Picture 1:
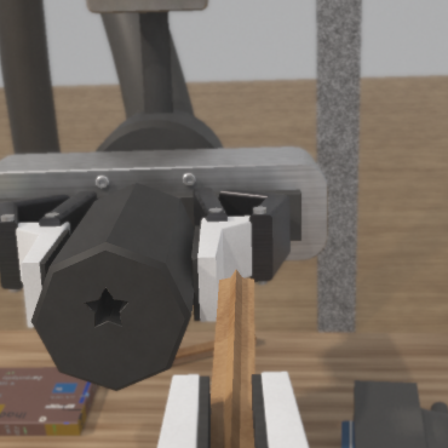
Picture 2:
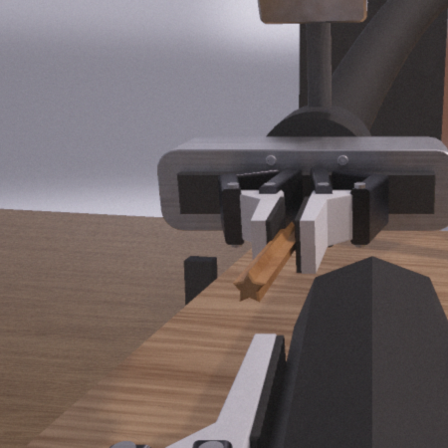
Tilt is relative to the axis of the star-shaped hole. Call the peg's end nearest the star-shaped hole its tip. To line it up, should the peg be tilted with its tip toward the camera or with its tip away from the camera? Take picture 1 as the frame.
Tilt it 11.4° with its tip away from the camera.
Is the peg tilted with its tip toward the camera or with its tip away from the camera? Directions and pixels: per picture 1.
It's tilted 11.4° with its tip toward the camera.
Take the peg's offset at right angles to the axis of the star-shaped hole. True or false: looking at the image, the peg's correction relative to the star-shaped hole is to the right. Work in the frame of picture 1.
False
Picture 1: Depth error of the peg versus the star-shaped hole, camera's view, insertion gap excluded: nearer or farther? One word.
nearer
